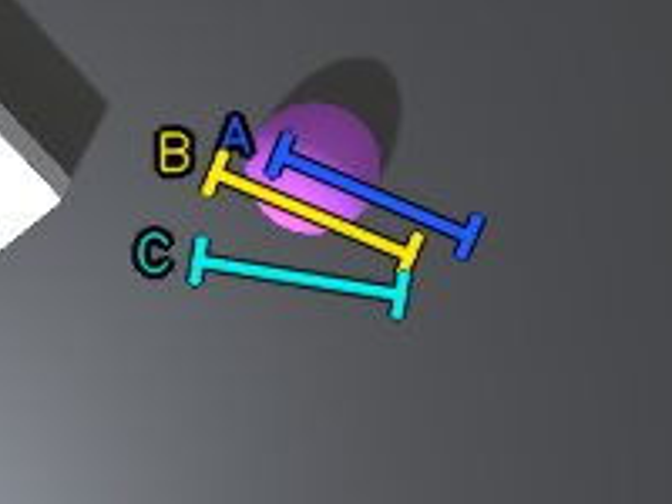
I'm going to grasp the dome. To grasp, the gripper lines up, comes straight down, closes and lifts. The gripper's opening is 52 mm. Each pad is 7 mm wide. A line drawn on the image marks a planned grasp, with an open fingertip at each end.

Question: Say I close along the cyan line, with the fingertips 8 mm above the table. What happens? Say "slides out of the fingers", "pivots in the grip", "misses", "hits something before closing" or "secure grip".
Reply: misses
